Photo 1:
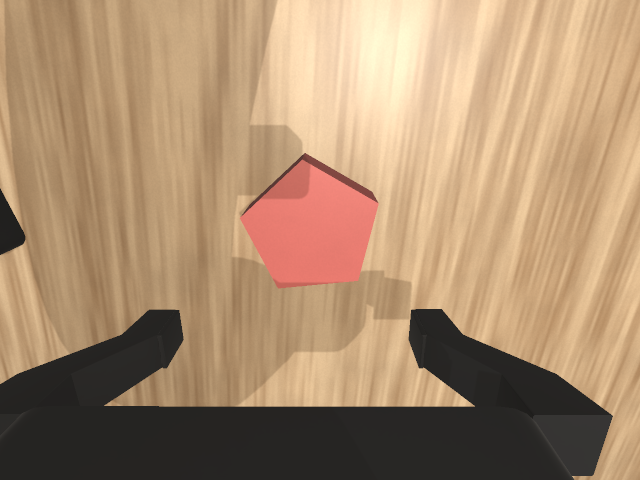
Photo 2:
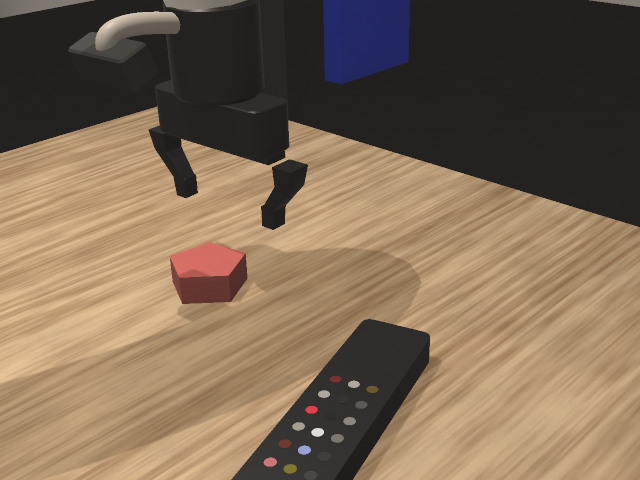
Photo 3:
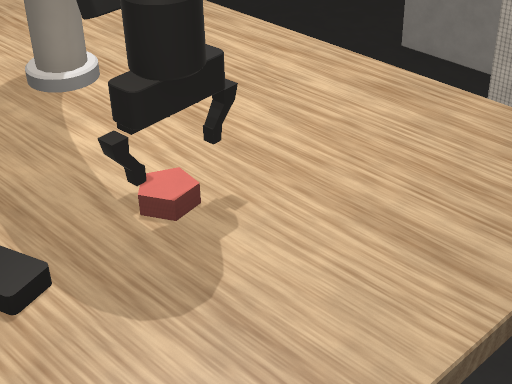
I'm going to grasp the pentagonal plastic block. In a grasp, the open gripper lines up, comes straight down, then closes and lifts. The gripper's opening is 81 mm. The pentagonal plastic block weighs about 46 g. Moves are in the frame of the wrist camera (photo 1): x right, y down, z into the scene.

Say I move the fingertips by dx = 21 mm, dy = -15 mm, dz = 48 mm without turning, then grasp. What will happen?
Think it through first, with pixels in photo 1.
Open fingertips: [261, 270] and [429, 270]
Their height above the table: 9 mm
Way in: clear.
The fingers overlap it by 14 mm from their tips.
They only catch its edge, so the first finger pushes it aside.
Answer: A finger catches its edge, and pushes it aside.
